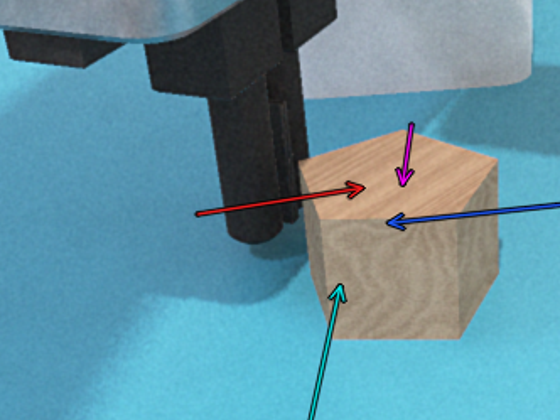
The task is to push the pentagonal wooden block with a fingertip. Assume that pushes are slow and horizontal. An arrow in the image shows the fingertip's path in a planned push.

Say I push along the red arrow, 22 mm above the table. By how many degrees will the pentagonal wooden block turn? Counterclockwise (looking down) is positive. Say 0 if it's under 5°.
-36
